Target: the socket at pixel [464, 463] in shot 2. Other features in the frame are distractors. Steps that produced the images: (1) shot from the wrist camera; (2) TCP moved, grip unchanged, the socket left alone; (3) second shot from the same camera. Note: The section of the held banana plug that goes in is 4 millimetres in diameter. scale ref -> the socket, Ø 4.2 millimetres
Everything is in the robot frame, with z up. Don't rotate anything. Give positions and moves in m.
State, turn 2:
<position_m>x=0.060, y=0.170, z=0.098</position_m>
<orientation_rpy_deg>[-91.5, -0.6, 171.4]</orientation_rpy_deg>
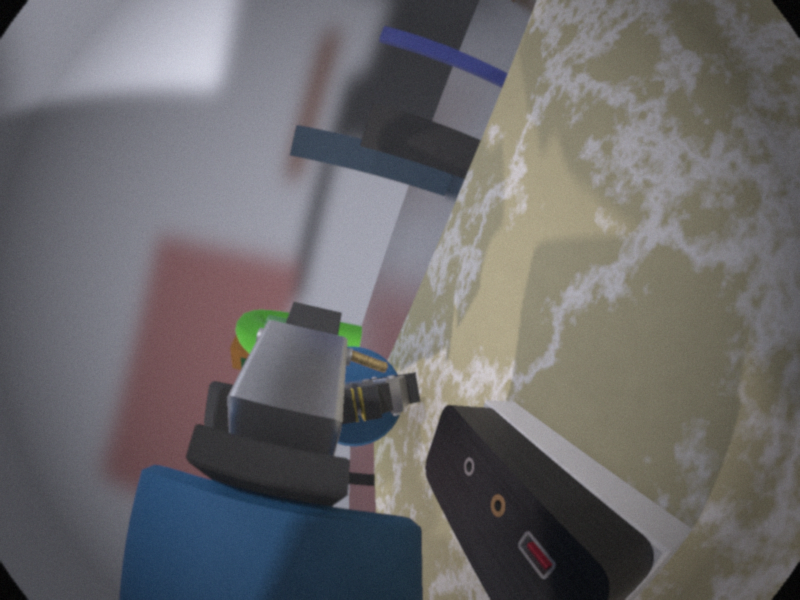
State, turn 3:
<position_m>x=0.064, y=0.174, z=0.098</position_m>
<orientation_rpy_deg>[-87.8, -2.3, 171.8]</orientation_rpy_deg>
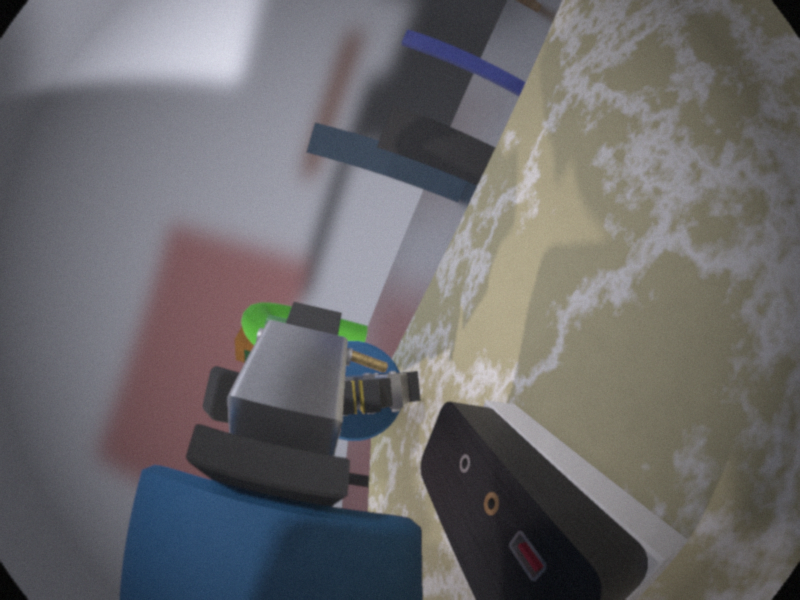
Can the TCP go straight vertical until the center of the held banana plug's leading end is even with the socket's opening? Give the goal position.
x=0.064, y=0.174, z=0.068

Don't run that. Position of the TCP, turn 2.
x=0.060, y=0.170, z=0.098

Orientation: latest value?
[-87.8, -2.3, 171.8]

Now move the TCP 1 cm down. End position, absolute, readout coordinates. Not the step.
x=0.064, y=0.174, z=0.088
